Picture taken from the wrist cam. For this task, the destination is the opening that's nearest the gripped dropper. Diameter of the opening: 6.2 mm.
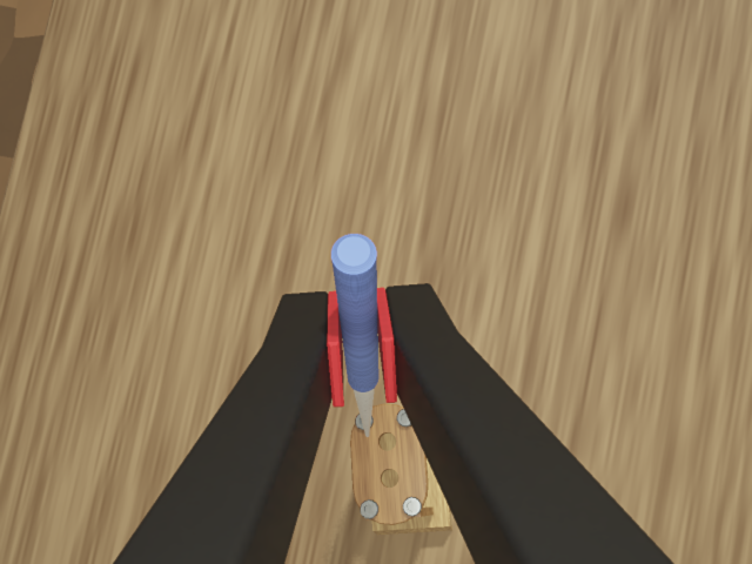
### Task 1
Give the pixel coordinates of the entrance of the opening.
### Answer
(387, 441)
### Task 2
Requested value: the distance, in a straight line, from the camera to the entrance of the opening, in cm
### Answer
28.3 cm
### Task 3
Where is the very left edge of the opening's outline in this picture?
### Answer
(378, 441)
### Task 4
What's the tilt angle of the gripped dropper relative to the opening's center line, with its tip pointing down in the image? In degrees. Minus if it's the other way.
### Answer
9
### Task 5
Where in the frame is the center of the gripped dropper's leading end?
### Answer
(367, 435)
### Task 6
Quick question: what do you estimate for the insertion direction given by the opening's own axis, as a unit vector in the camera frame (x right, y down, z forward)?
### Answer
[0.15, 0.26, 0.95]
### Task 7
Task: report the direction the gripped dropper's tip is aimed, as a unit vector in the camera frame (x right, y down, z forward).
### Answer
[0.01, 0.41, 0.91]
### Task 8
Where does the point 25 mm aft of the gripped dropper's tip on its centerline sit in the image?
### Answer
(365, 412)
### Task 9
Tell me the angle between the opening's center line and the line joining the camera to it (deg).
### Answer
9
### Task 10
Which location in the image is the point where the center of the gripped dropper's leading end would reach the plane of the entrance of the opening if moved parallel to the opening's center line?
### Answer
(386, 444)
